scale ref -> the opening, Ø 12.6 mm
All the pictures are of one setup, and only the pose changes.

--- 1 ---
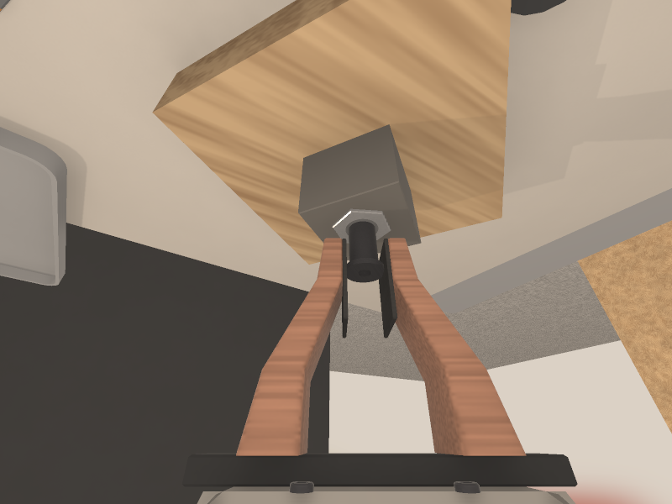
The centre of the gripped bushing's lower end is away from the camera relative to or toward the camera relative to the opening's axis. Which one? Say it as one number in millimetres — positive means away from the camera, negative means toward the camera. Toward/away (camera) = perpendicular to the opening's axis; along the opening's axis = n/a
0.0
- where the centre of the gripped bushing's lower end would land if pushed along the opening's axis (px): (361, 229)

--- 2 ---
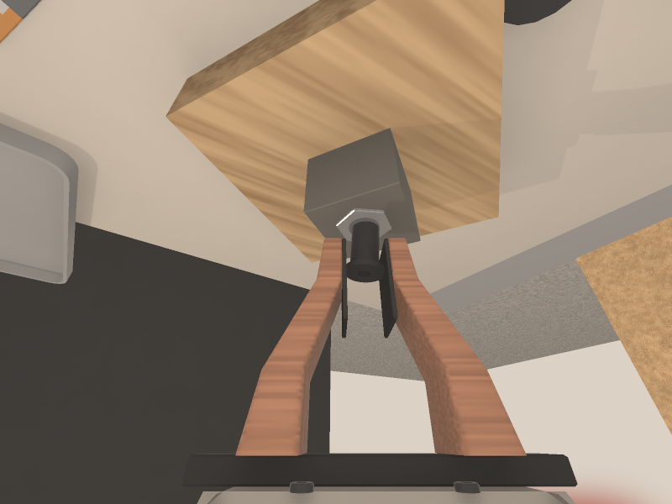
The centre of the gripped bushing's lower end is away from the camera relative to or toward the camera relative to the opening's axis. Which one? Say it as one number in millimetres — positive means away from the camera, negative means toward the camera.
-4.5
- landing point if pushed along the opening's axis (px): (365, 220)

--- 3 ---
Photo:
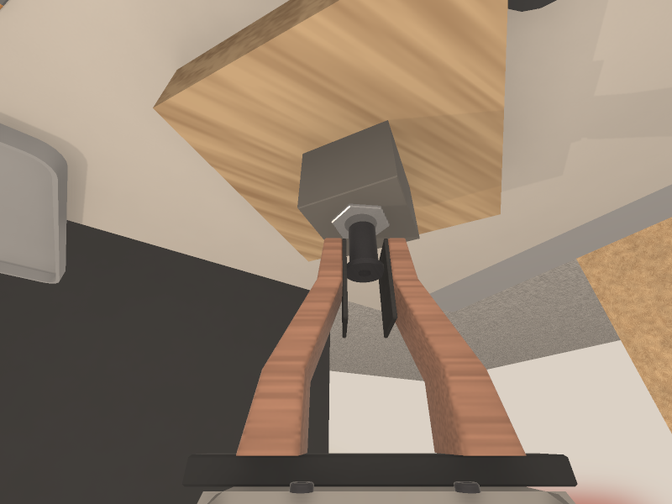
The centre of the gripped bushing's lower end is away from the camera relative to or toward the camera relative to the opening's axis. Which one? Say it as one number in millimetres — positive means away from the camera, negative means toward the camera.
0.5
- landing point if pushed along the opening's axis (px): (361, 225)

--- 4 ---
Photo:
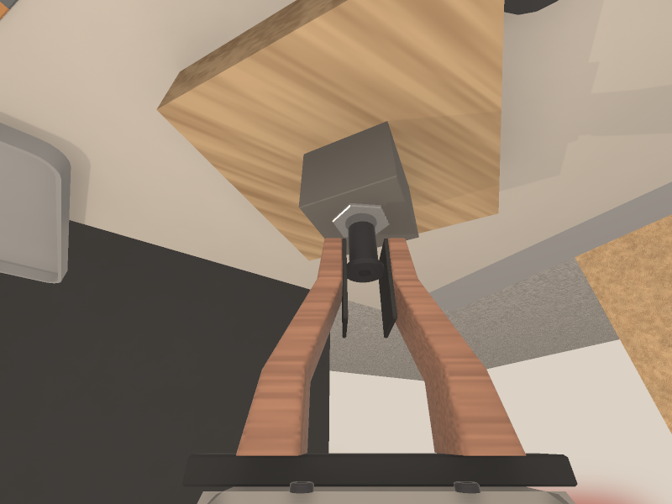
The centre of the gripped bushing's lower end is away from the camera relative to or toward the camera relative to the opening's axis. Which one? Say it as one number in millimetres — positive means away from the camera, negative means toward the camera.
-1.0
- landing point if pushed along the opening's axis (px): (360, 222)

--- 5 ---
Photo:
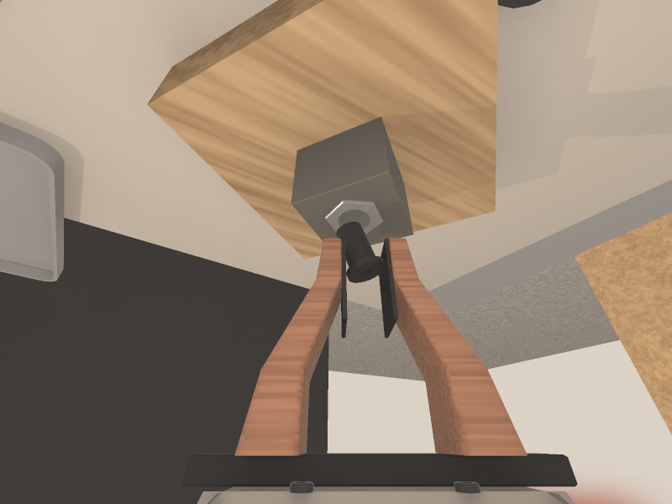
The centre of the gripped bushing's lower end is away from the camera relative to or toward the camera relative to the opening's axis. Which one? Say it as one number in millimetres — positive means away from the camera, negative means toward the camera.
0.6
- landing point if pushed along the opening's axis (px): (348, 221)

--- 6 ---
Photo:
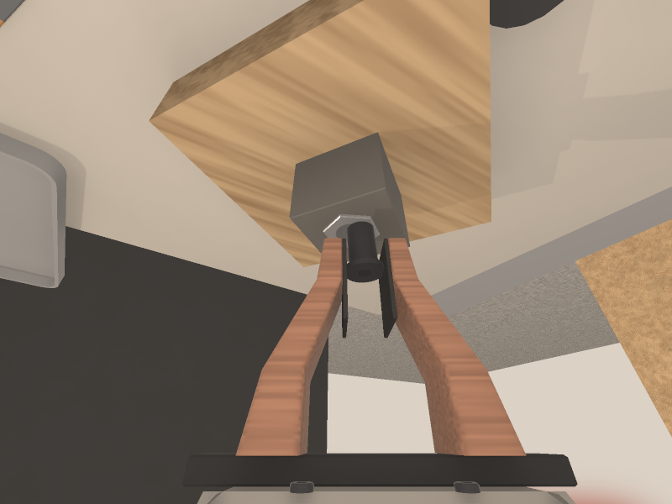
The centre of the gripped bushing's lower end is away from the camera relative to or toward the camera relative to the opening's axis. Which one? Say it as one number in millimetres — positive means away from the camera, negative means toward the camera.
-3.3
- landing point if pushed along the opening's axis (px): (360, 228)

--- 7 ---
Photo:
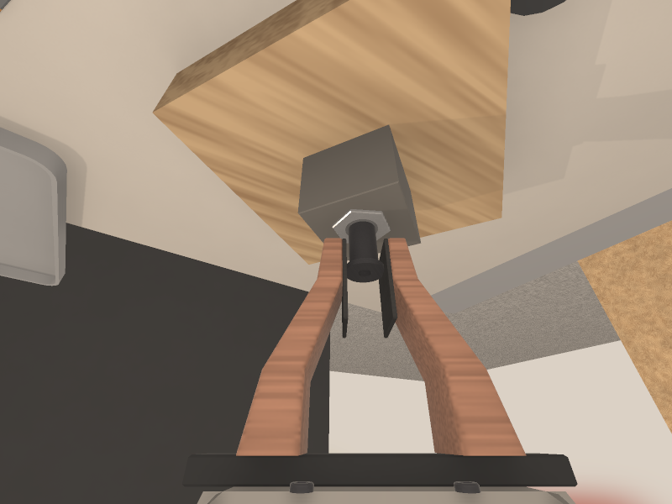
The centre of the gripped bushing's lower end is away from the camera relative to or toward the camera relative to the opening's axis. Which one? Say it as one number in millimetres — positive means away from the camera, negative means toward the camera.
-0.1
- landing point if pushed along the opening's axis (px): (361, 229)

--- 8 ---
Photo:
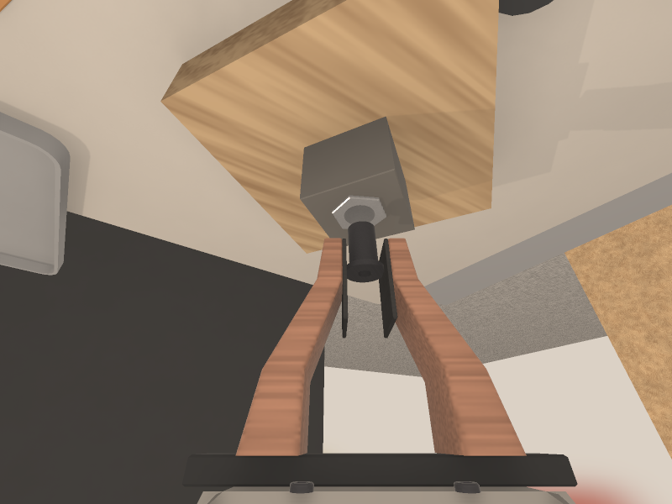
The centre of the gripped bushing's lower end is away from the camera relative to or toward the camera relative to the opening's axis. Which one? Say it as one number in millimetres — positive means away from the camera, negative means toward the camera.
-2.7
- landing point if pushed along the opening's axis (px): (360, 211)
